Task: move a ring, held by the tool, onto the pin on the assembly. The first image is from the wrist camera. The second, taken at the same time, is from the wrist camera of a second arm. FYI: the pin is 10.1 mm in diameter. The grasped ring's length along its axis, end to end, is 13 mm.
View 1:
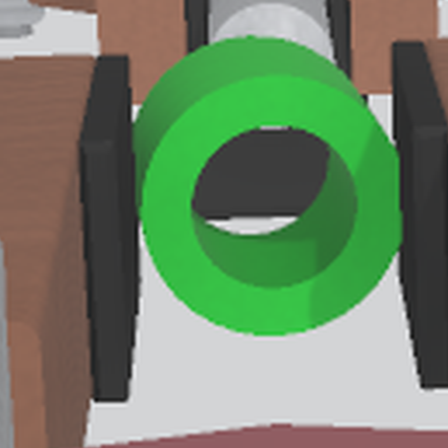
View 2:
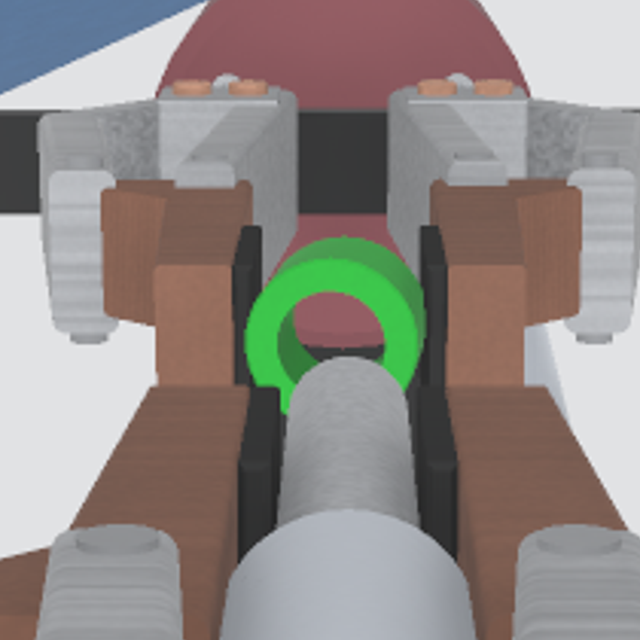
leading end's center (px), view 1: (251, 158)
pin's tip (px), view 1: (270, 71)
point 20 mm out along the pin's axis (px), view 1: (274, 129)
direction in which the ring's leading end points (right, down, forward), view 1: [-0.08, -0.24, 0.97]
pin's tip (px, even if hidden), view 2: (348, 409)
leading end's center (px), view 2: (331, 345)
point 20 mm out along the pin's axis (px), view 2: (348, 362)
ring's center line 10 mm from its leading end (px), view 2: (341, 325)
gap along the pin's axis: 30 mm
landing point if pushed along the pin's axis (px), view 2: (328, 414)
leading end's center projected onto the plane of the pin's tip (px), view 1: (249, 67)
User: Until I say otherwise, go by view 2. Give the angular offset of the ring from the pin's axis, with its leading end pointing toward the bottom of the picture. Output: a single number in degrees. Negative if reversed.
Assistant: 0
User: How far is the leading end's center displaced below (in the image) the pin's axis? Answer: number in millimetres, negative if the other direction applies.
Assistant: 0
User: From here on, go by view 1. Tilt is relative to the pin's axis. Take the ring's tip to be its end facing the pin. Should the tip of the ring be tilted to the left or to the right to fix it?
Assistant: The tip should be tilted to the right.
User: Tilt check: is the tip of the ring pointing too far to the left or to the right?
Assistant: left
